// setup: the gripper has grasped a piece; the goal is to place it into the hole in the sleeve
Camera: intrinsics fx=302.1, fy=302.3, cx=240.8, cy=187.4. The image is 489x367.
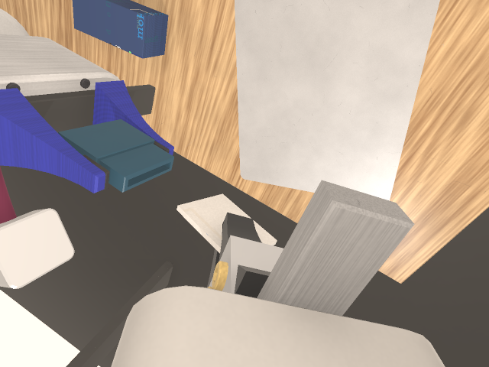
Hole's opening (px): x=150, y=173
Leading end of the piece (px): x=200, y=200
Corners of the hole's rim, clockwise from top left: x=128, y=179, x=171, y=161, x=169, y=168, x=127, y=187
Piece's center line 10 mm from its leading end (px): x=216, y=215
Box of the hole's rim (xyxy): [127, 161, 171, 187]
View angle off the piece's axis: 57 deg
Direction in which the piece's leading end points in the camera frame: [-0.68, -0.55, 0.48]

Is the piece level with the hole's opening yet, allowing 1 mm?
No
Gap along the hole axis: 27 mm
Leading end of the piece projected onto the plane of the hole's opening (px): x=151, y=169
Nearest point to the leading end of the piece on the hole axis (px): x=199, y=205
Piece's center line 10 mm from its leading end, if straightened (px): x=220, y=213

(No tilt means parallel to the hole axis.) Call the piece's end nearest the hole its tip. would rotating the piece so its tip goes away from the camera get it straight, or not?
no

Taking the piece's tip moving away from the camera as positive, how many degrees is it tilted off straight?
13°

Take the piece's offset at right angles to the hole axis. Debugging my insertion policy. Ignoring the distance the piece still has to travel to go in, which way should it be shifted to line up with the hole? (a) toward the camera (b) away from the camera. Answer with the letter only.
b

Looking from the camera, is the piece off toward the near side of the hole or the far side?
Near side

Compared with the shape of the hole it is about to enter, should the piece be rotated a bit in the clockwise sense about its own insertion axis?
No

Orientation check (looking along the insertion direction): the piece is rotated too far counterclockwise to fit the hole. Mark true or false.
False

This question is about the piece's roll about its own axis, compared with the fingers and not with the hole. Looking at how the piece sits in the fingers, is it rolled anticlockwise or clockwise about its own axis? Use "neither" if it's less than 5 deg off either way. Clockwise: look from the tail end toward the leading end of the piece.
neither

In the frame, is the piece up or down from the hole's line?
It's up from the line in the frame.
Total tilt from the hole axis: 15 deg
